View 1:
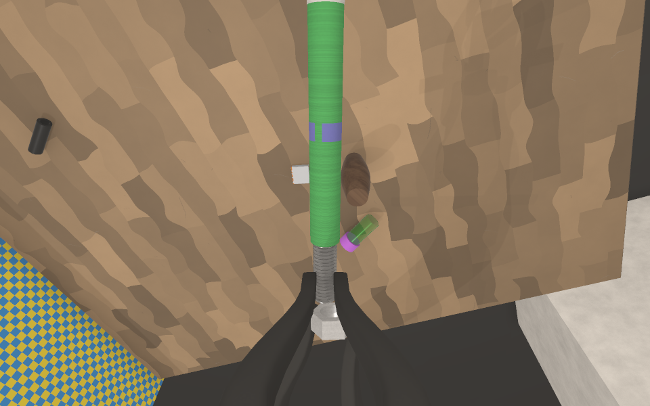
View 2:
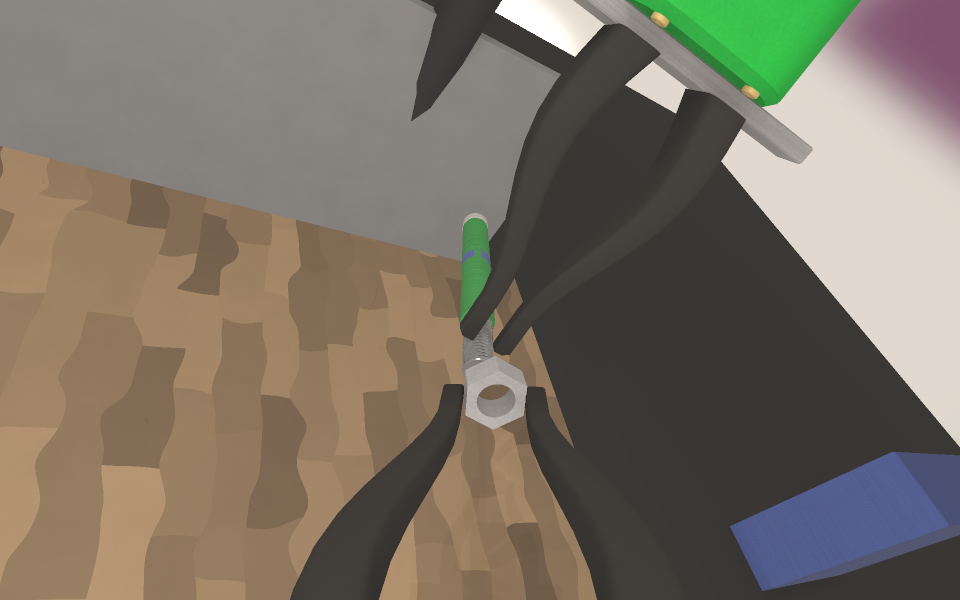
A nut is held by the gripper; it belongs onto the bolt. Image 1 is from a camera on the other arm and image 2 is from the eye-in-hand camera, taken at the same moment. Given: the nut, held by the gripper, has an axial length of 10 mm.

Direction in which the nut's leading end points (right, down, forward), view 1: [0.00, -0.98, -0.21]
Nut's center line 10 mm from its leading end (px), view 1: [332, 328]
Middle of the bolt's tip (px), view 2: [478, 372]
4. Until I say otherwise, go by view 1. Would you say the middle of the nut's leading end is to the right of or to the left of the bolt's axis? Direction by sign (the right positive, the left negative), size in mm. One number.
3.9
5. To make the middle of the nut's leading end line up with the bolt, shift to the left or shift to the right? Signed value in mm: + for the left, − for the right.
3.9
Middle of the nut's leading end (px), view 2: [492, 384]
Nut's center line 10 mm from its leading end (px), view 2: [496, 400]
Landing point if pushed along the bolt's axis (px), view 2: [491, 372]
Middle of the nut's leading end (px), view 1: [332, 311]
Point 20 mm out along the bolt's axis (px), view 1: [324, 328]
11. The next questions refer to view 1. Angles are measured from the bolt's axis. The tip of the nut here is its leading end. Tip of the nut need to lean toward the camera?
Yes
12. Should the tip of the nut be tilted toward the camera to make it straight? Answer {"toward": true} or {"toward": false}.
{"toward": true}
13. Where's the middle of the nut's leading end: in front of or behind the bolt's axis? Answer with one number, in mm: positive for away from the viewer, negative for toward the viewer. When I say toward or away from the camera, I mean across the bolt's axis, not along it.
-2.4
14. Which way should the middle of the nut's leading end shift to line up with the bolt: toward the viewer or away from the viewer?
Away
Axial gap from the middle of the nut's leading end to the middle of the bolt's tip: 6.7 mm
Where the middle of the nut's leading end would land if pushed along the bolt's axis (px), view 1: [332, 300]
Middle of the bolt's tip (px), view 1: [324, 297]
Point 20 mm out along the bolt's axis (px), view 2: [479, 411]
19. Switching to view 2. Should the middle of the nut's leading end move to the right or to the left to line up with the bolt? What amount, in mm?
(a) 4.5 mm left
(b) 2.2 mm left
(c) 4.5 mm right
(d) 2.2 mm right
a
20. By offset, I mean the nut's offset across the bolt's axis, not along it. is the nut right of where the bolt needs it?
yes
